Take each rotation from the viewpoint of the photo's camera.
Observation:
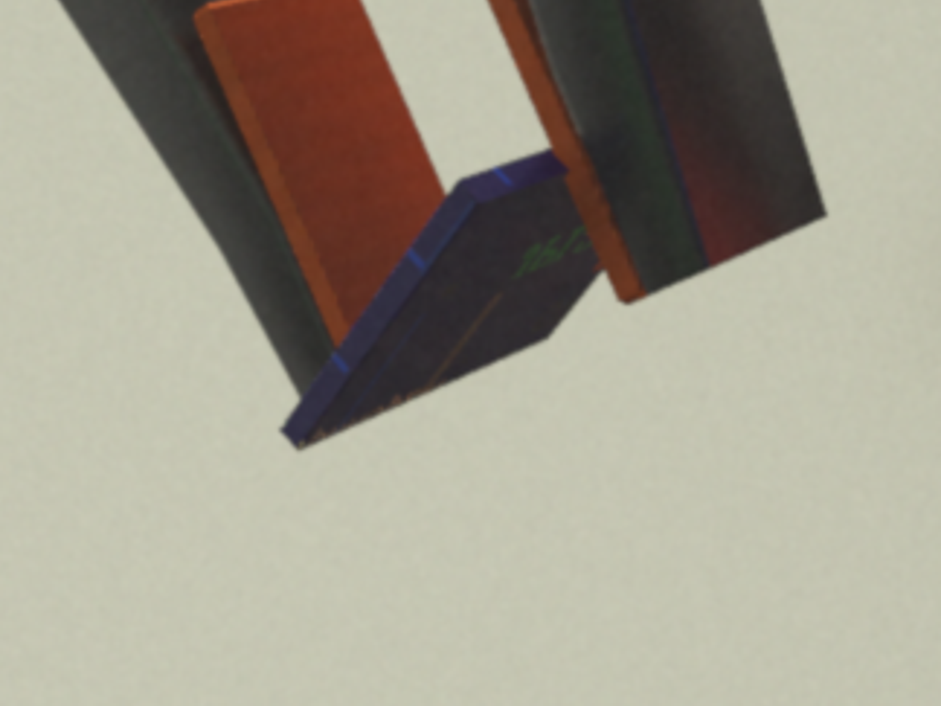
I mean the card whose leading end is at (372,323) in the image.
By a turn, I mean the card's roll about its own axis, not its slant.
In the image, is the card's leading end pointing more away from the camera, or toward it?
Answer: toward

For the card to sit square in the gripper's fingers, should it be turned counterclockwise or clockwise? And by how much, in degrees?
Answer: 24° clockwise
